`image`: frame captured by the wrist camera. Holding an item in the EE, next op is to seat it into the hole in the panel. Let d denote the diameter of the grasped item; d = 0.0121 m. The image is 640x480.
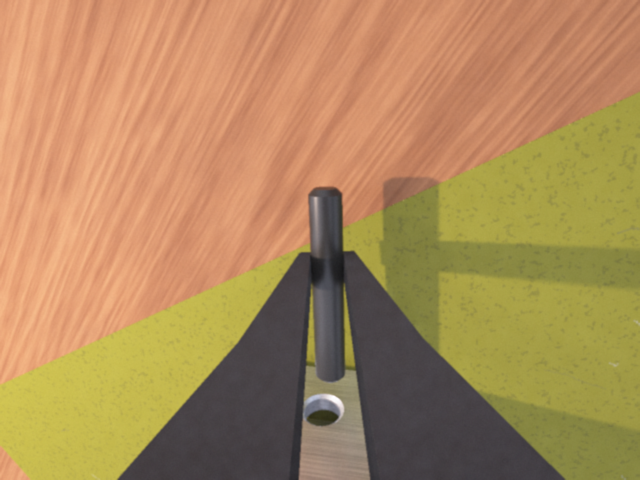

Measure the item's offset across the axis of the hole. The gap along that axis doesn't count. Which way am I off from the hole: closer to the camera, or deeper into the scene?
Deeper into the scene.

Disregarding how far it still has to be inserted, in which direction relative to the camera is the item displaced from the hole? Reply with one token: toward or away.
away

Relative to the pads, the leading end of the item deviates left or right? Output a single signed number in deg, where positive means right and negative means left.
0

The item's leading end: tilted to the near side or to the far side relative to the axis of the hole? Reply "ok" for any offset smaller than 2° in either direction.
Near side

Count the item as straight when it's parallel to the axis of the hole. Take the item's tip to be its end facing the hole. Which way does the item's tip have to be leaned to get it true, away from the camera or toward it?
Away

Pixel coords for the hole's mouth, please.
(322, 409)

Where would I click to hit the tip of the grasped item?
(330, 376)

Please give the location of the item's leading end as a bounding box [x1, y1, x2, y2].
[320, 370, 340, 382]

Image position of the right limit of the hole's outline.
(340, 408)

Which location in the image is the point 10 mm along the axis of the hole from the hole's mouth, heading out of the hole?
(321, 389)

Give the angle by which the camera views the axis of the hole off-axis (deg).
47°

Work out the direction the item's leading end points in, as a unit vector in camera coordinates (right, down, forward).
[0.03, 0.95, 0.30]

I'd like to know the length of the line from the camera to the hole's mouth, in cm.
17.1 cm

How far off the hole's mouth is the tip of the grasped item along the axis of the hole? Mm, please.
12 mm

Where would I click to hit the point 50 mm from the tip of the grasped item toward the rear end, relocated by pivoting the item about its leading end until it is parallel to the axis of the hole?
(326, 263)

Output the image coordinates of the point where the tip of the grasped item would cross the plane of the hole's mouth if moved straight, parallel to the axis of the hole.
(331, 399)
